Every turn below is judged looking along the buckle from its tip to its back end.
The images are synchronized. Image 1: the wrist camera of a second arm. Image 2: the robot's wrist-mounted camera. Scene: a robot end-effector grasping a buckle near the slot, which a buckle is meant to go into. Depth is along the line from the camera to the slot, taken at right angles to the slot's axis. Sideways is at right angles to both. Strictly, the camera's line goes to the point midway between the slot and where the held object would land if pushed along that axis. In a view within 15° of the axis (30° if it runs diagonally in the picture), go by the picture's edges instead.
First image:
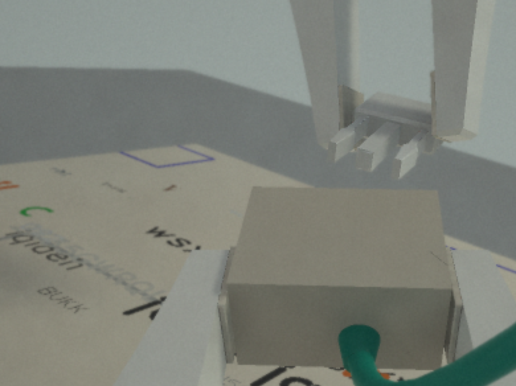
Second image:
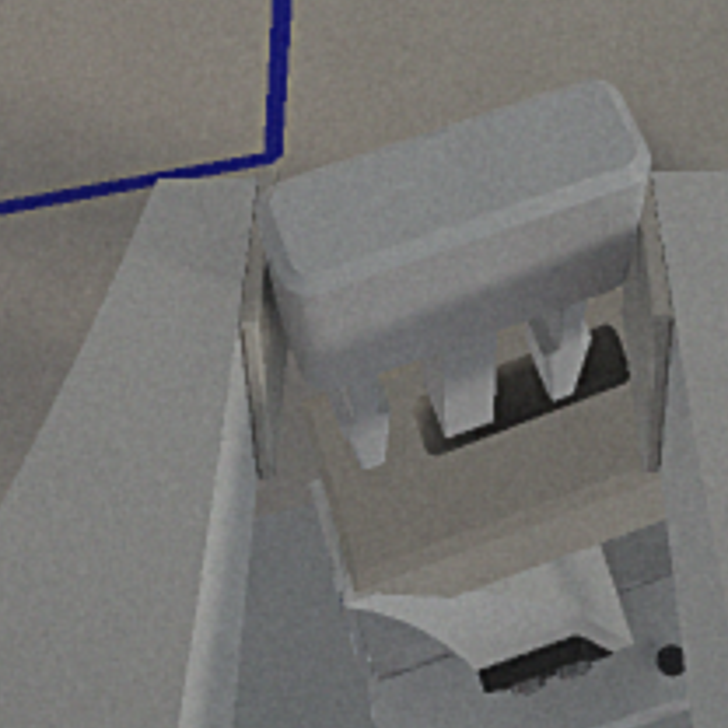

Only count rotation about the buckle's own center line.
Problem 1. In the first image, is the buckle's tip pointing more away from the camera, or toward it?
Toward

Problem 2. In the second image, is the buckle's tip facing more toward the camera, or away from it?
Away

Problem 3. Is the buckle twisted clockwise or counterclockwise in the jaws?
Clockwise

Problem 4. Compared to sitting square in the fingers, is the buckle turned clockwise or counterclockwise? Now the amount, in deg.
20.1 degrees clockwise
